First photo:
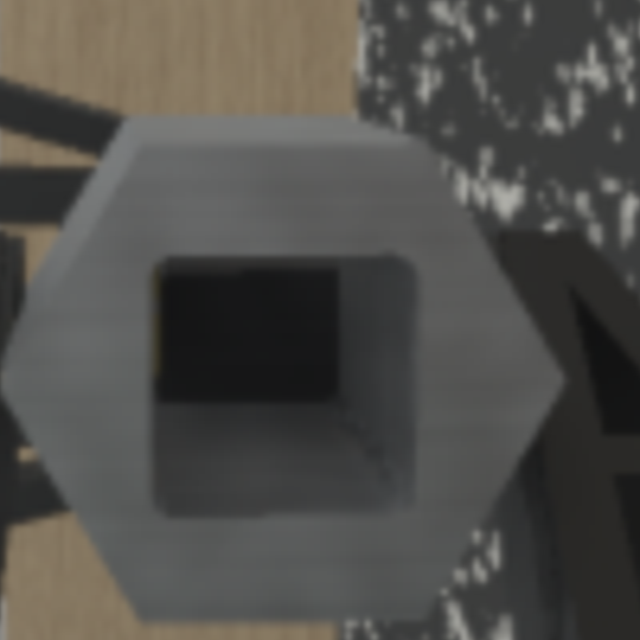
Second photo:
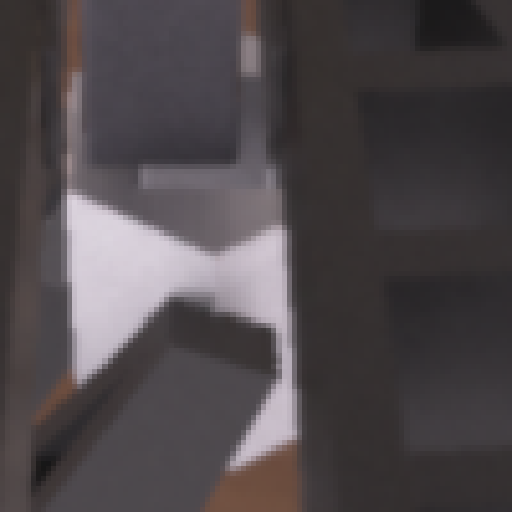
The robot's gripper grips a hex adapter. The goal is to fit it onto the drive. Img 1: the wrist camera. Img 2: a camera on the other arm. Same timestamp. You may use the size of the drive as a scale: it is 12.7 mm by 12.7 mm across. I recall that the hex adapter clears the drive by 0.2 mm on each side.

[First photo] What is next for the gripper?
Move the hex adapter 2 mm right and 4 mm toward the bottom of the picture. Then slide it straight on.
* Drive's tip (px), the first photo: [260, 367]
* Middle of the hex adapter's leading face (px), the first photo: [237, 303]
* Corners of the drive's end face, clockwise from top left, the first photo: [161, 270], [360, 269], [359, 462], [161, 464]
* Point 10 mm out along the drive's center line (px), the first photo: [266, 390]
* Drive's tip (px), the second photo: [160, 112]
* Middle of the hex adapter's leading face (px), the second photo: [211, 131]
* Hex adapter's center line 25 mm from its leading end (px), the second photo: [206, 295]
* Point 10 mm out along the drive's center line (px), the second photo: [160, 186]
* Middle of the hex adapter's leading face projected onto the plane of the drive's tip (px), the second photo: [211, 125]
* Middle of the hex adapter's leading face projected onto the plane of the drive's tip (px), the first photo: [236, 301]
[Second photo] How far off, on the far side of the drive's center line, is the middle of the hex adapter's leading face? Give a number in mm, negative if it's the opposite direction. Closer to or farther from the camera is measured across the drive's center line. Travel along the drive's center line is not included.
-1
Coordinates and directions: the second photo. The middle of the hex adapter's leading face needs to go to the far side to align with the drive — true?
Yes
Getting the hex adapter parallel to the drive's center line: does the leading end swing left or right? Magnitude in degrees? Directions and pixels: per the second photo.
0 degrees
